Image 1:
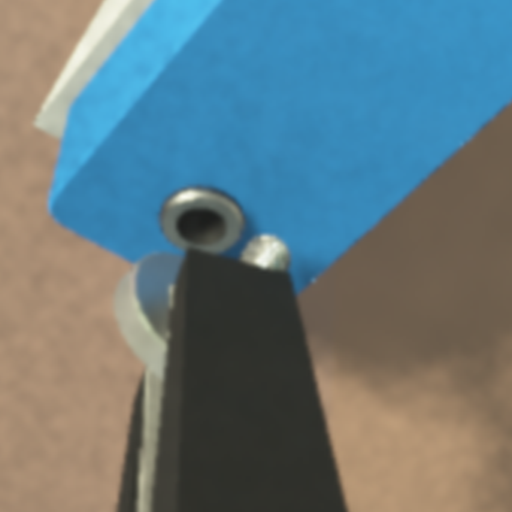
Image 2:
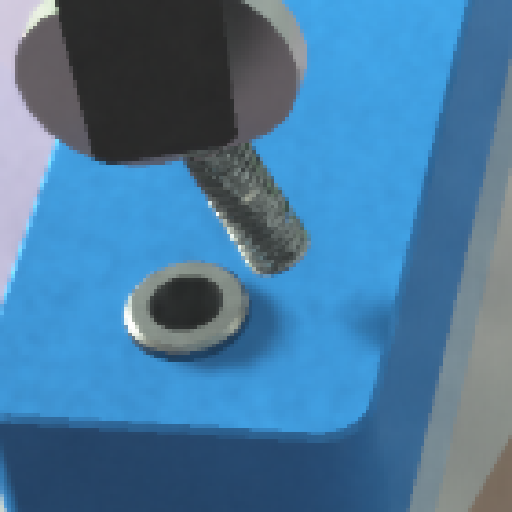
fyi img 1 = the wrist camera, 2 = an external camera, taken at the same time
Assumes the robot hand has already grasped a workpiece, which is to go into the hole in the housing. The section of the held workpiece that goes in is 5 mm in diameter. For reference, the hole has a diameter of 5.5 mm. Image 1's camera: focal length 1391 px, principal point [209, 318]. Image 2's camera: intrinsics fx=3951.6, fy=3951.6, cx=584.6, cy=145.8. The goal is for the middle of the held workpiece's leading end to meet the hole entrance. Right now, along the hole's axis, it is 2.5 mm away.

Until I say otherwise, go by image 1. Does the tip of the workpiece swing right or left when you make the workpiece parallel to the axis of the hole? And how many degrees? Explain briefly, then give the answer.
Tip at [269, 255]
10 mm back along its center line: [241, 300]
If it were straight, that would be at [265, 324]
The difference has a component of 26.2 px left
At about 10.02 px/mm, that's 26.2 / 10.02 = 2.6 mm
Its rear end leans asin(2.6 / 10) = 15° that way, so its tip points right
Final answer: 15 degrees left

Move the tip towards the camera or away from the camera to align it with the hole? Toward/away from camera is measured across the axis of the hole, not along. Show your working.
Image 1: tip at [269, 255], hole at [201, 226]
Image 2: tip at [281, 254], hole at [185, 303]
Let g be the gap along the axis, d the offset away from image 1's camera, and s the offset to the right in image 1
s ≈ 7.4 mm
In image 1 it looks 2.3 mm out along the axis: 0.68 g + 0.73 d - 0.03 s = 2.3
In image 2 it looks 2.0 mm out along the axis: 0.7 g - 0.71 d + 0.14 s = 2.0
Solving: g = 2.5 mm, d = 1.1 mm
Final answer: Towards

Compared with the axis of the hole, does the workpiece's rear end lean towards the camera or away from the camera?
Towards

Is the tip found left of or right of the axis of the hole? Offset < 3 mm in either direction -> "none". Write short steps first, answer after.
Tip at [269, 255], hole at [201, 226]
Gap along the axis ≈ 2.5 mm
Pushed straight in, it lands at [270, 239]
Its miss has a component of 69.6 px right
Scale that way ≈ 9.42 px/mm
Offset = 69.6 / 9.42 = 7.4 mm
Final answer: Right
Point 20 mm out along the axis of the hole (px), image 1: [186, 367]
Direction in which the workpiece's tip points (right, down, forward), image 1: [0.31, -0.48, 0.82]
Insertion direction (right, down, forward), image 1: [0.07, -0.72, 0.69]
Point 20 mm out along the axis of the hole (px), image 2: [143, 106]
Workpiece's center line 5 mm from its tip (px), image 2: [250, 204]
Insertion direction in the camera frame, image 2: [0.07, 0.71, 0.70]
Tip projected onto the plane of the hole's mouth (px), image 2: [285, 277]
